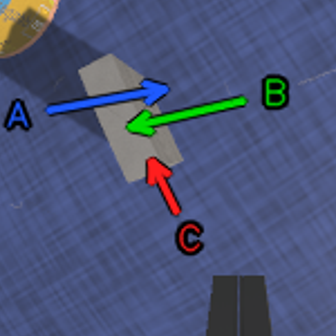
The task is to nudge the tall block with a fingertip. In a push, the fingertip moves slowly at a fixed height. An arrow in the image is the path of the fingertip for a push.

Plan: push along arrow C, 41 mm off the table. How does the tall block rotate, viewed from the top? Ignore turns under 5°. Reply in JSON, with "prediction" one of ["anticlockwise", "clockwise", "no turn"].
{"prediction": "no turn"}
